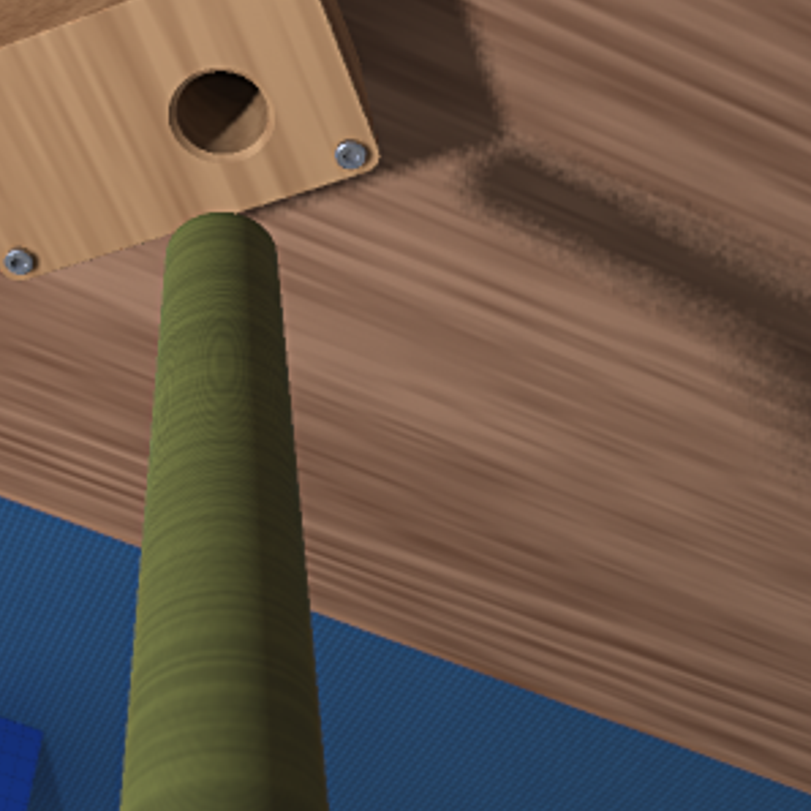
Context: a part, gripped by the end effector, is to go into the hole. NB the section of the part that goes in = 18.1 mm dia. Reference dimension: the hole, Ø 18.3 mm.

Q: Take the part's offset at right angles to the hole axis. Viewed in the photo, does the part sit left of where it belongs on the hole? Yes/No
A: No
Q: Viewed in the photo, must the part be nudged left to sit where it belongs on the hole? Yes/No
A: Yes
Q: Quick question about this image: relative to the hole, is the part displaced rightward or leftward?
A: It's displaced rightward.
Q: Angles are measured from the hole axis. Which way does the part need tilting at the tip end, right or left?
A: Right
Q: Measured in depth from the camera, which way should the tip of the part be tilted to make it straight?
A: Away from the camera
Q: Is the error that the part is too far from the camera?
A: Yes
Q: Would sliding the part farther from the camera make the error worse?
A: Yes
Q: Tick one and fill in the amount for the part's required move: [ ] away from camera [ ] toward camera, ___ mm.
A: Toward camera, 6.8 mm
